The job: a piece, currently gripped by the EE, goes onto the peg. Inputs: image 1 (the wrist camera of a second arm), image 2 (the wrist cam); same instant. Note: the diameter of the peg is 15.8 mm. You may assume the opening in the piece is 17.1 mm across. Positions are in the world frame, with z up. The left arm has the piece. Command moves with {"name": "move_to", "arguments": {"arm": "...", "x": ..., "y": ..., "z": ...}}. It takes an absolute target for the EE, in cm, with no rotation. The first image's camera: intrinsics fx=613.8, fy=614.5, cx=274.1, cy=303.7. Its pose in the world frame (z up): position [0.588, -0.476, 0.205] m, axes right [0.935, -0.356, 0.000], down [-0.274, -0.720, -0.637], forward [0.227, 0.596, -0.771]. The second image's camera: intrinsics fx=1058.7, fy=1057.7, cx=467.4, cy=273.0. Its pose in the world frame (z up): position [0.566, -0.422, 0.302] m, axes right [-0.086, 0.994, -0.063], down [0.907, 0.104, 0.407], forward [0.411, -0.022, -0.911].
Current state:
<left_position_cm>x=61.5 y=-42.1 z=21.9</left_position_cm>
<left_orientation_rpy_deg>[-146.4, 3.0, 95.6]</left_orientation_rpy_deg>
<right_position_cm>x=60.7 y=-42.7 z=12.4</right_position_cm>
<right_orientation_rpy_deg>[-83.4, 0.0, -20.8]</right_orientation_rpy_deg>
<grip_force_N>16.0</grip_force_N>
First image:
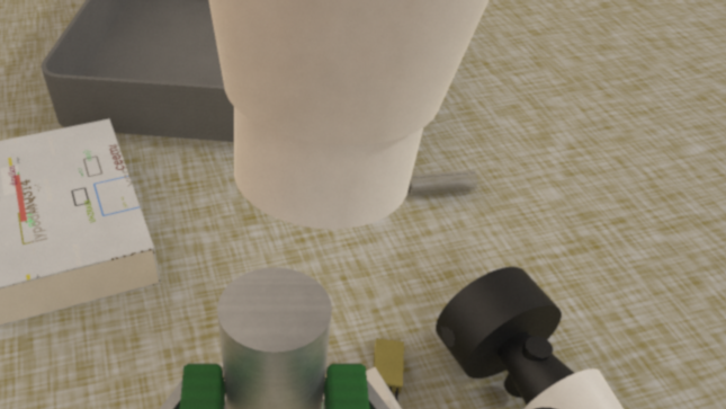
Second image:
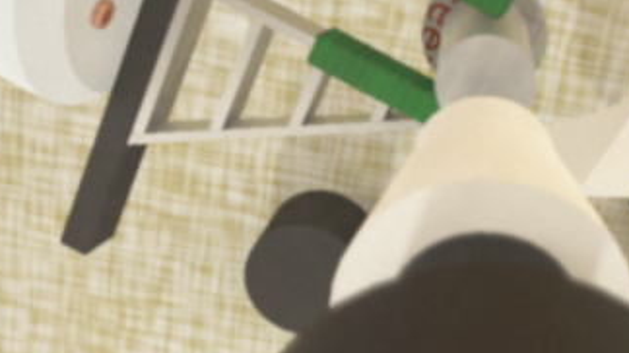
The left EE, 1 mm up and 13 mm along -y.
{"name": "move_to", "arguments": {"arm": "left", "x": 61.5, "y": -43.4, "z": 22.0}}
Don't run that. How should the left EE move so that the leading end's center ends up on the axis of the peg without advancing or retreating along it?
{"name": "move_to", "arguments": {"arm": "left", "x": 60.9, "y": -42.1, "z": 21.9}}
